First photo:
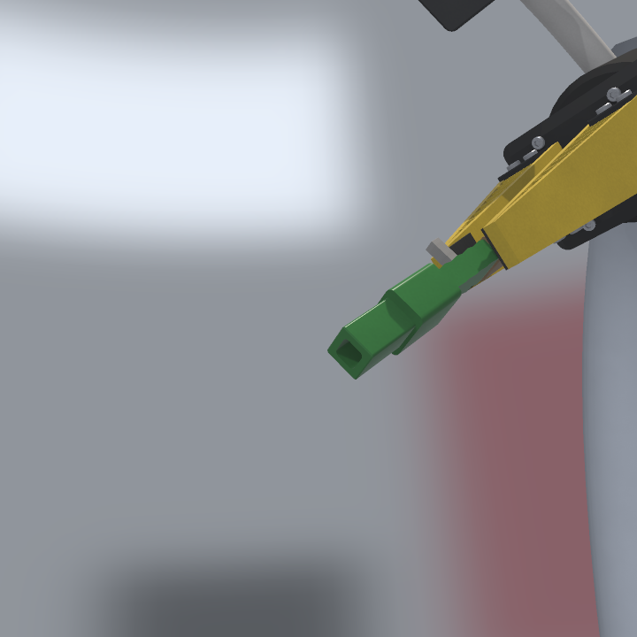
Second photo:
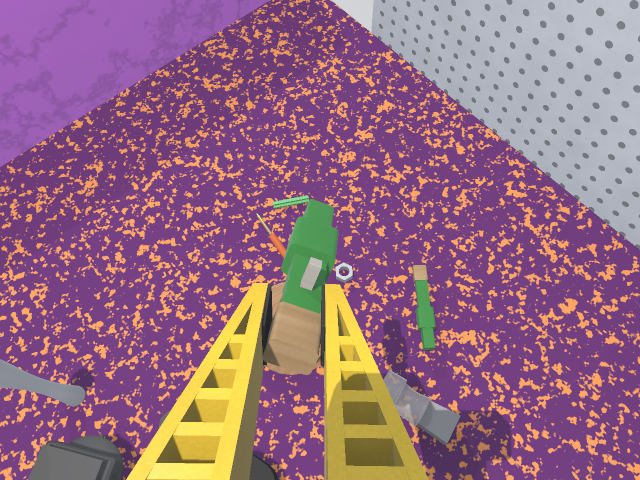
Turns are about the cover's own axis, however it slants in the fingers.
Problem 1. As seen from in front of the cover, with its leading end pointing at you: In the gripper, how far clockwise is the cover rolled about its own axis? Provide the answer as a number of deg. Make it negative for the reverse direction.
-18.9
